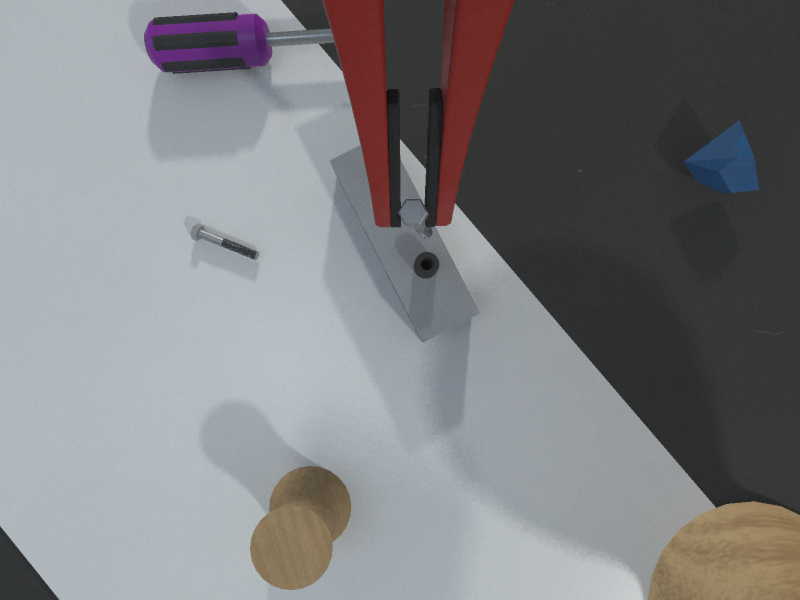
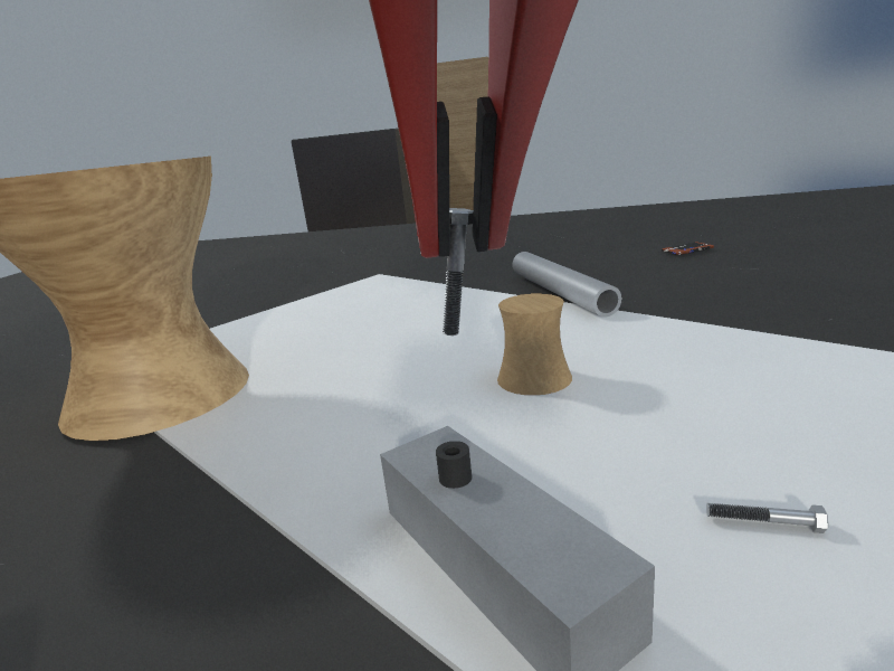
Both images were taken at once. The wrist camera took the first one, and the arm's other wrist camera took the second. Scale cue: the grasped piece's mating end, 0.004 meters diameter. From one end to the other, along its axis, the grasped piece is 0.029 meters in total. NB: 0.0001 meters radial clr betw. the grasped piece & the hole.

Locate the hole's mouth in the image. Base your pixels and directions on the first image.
(426, 264)

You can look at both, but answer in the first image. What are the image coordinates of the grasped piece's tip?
(425, 232)

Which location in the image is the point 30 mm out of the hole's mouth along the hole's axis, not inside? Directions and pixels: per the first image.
(432, 252)

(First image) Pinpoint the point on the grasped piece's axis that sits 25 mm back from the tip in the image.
(414, 215)

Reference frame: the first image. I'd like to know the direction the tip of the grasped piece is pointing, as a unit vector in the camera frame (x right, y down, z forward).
[0.16, 0.03, 0.99]

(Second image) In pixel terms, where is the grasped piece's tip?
(450, 333)

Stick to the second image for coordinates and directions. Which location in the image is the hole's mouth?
(452, 449)

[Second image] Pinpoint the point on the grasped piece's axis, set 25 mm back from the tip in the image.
(458, 226)

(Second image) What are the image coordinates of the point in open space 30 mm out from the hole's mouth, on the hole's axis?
(440, 346)

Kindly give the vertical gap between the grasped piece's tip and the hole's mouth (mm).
34.9 mm

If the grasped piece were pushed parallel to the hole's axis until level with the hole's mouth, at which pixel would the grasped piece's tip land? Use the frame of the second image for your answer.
(463, 459)

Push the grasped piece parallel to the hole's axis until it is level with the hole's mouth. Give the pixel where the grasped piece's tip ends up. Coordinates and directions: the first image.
(420, 249)

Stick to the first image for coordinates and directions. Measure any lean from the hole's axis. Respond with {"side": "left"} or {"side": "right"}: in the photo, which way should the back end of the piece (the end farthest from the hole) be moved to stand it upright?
{"side": "right"}

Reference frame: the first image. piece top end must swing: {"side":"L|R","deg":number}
{"side":"R","deg":10}

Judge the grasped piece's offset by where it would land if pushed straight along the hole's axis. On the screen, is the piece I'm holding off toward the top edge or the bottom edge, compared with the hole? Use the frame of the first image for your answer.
top

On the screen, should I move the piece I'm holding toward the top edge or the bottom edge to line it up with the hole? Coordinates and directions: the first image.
bottom

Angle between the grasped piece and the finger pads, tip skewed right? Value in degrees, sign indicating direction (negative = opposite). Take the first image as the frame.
10

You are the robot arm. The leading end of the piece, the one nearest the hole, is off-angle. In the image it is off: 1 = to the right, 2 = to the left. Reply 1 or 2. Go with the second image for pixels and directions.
2

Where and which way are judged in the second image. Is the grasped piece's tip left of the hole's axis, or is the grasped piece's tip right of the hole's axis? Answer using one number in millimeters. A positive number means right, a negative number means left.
2.7

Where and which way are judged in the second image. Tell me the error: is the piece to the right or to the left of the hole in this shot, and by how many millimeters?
To the right, 2.7 millimeters
